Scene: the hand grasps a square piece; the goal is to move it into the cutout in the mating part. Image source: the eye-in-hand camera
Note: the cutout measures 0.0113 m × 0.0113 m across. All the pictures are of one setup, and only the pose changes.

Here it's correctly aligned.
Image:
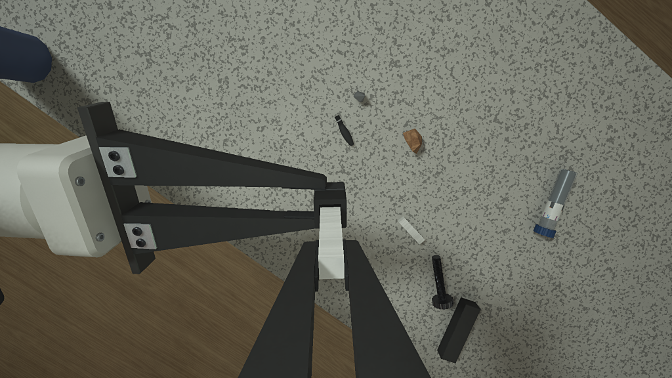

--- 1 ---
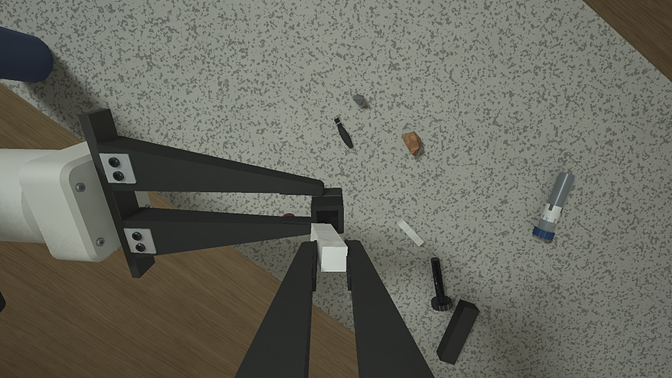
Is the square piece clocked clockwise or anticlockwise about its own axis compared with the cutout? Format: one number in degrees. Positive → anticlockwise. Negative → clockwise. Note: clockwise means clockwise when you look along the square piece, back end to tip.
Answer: -7
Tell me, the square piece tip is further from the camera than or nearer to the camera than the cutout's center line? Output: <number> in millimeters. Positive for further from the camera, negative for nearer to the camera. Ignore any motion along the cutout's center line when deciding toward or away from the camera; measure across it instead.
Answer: 5.0
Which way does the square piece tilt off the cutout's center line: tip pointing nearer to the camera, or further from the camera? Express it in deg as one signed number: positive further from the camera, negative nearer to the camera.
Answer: 18
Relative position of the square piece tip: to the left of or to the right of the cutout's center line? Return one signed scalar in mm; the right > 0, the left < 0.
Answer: -3.5
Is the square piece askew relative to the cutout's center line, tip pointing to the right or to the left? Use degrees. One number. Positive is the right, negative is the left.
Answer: -8
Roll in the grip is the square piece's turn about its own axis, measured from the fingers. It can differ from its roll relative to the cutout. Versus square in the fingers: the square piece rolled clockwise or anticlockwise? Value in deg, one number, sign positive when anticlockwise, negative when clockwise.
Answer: -6
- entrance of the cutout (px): [327, 220]
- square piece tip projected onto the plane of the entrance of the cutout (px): [320, 228]

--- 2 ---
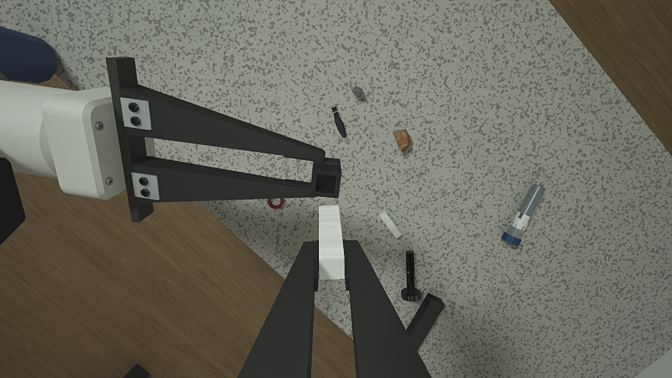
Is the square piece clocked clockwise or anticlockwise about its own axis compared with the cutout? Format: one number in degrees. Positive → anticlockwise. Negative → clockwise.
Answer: 7
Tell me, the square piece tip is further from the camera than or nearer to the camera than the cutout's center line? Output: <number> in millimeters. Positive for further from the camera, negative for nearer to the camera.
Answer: 4.5
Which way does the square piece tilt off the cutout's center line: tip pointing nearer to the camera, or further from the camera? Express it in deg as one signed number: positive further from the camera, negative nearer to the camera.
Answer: -2
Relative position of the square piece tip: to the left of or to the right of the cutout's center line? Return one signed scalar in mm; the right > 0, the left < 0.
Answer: 1.8
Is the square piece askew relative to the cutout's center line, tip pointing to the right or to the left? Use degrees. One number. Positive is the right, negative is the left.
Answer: -1
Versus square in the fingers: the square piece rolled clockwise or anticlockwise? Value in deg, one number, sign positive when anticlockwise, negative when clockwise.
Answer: -1
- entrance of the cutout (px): [325, 184]
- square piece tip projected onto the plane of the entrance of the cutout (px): [328, 191]

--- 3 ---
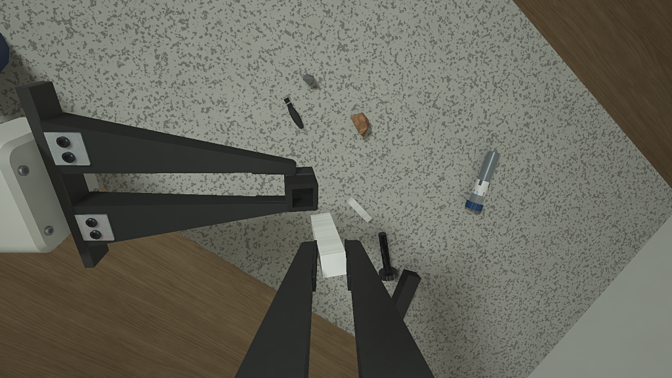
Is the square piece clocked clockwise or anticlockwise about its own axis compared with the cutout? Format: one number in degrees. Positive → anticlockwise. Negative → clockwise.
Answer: 6
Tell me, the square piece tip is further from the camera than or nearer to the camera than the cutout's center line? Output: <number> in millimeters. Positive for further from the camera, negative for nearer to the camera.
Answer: 8.0
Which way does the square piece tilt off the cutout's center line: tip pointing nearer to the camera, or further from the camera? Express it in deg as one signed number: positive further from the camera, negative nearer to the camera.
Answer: 11
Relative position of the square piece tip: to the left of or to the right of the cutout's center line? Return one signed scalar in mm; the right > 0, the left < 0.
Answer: 6.0
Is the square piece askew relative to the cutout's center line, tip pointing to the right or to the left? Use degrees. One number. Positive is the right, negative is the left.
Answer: 0
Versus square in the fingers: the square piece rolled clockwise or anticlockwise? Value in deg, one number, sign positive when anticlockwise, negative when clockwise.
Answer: 4
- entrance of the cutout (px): [302, 197]
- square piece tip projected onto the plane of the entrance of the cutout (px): [316, 207]

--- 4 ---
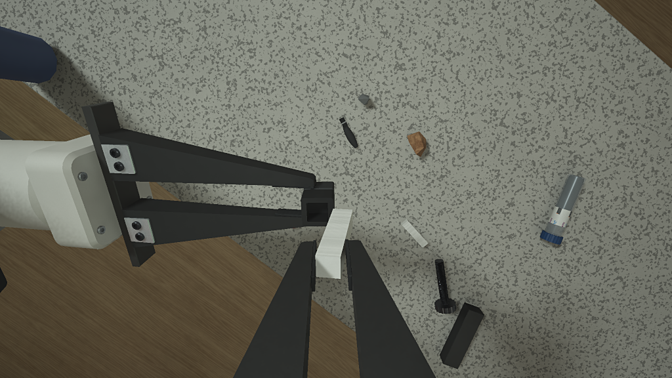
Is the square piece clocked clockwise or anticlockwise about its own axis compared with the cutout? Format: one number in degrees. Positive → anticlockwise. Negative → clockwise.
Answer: 0
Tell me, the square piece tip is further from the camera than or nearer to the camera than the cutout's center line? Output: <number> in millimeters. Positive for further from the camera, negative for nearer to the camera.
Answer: -1.4
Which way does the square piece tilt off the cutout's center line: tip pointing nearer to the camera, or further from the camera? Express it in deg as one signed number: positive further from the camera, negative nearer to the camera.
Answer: 1
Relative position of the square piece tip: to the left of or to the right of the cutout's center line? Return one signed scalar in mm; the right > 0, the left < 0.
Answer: 13.5
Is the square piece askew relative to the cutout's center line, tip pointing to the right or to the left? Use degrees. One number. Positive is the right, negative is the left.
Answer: 8
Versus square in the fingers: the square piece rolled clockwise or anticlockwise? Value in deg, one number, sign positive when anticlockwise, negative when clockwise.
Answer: 0
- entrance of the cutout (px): [317, 212]
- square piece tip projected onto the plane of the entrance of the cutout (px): [343, 212]
